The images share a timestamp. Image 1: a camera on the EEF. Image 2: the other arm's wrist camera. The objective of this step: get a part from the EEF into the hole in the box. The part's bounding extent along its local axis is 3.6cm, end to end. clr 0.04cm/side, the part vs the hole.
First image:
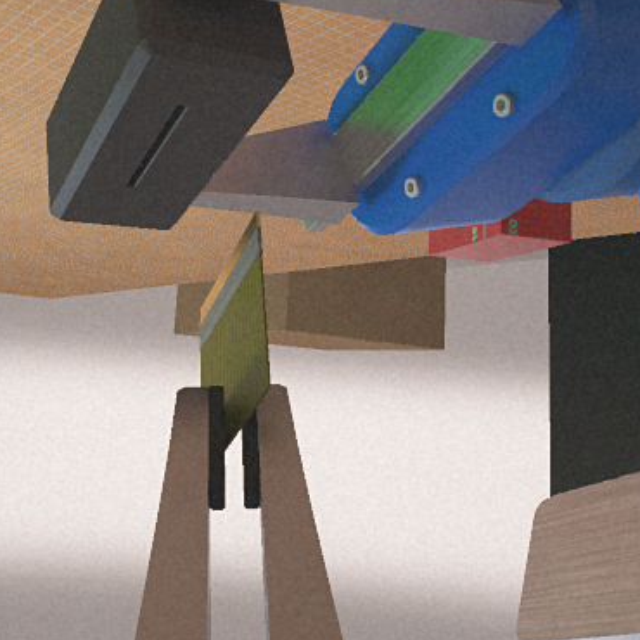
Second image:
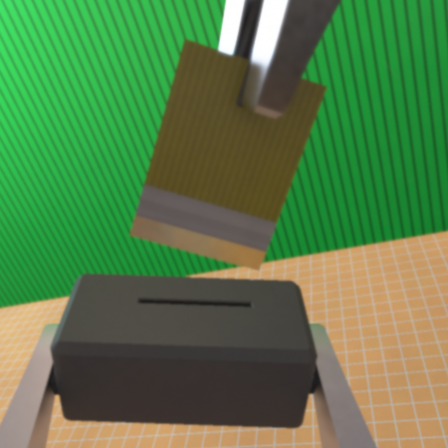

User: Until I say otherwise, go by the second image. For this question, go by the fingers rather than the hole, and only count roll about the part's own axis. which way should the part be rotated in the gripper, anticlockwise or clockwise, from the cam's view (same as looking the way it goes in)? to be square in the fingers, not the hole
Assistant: anticlockwise
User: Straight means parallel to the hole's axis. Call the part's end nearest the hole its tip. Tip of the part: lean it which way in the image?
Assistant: Right
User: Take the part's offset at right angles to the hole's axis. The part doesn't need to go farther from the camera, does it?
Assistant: Yes, it does.
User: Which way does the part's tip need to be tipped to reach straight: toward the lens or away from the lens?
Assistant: Away from the lens, by 14.7°.
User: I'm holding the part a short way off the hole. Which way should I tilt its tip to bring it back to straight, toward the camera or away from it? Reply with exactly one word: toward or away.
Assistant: away
